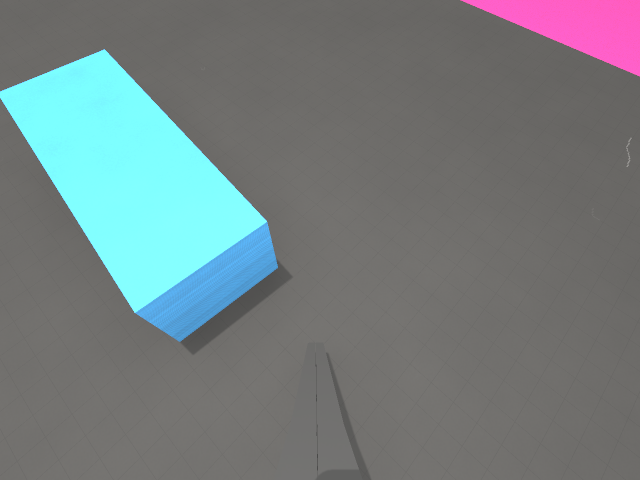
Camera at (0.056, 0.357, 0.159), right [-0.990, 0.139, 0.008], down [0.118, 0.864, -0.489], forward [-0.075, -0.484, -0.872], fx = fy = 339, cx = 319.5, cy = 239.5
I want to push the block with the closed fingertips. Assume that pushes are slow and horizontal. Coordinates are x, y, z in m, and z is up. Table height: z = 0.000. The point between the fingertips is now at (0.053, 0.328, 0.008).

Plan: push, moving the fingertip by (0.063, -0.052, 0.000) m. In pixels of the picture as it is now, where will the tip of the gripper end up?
(173, 262)

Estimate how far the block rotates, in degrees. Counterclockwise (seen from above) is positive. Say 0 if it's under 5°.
-8
